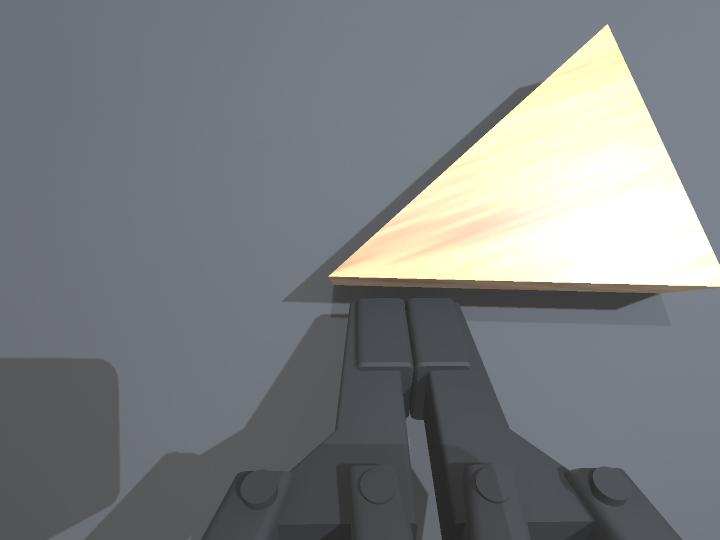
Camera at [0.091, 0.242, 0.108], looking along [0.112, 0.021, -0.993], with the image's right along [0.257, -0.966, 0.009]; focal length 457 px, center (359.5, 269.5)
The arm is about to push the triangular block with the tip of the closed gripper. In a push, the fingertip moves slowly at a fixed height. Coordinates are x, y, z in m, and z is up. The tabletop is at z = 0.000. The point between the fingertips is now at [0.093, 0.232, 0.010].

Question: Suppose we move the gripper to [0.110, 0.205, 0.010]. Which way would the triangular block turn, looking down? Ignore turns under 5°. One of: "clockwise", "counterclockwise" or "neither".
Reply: neither
